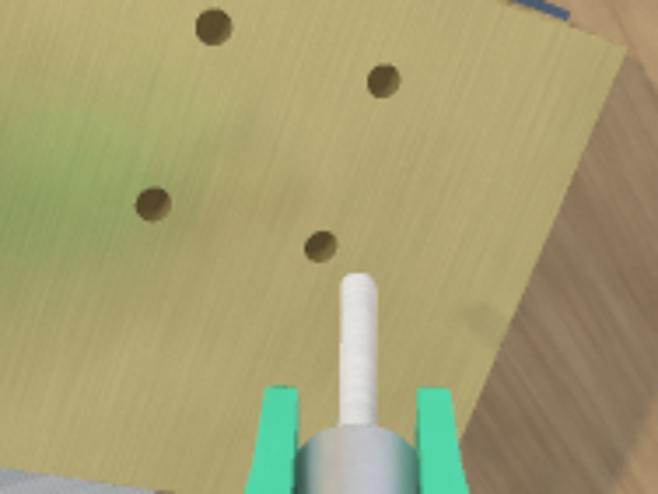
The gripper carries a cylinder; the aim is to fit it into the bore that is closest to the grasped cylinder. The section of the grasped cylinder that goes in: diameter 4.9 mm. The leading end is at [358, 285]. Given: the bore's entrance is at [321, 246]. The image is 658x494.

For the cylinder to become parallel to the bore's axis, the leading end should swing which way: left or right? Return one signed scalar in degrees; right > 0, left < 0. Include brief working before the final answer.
Leading end at [358, 285]
30 mm back along its center line: [357, 448]
If it were straight, that would be at [437, 382]
The difference has a component of 70.9 px left
At about 7.68 px/mm, that's 70.9 / 7.68 = 9.2 mm
Its tail end leans asin(9.2 / 30) = 18° that way, so its leading end points right
Final answer: -18

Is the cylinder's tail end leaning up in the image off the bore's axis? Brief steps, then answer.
Leading end at [358, 285]
30 mm back along its center line: [357, 448]
If it were straight, that would be at [437, 382]
The difference has a component of 65.6 px down in the image
At about 7.04 px/mm, that's 65.6 / 7.04 = 9.3 mm
Its tail end leans asin(9.3 / 30) = 18° that way, so its leading end points up in the image
Final answer: no

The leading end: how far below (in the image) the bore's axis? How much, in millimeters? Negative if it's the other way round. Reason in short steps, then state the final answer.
Leading end at [358, 285], bore at [321, 246]
Gap along the axis ≈ 19.1 mm
Pushed straight in, it lands at [319, 237]
Its miss has a component of 9.5 px up in the image
Scale that way ≈ 5.82 px/mm
Offset = 9.5 / 5.82 = 1.6 mm
Final answer: -1.6
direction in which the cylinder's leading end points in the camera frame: [0.02, -0.64, 0.77]
